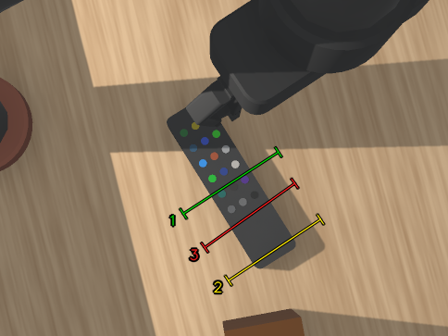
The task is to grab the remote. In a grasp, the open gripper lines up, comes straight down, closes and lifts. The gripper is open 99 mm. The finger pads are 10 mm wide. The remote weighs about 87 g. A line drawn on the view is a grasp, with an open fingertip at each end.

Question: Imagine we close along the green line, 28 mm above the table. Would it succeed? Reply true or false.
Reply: false
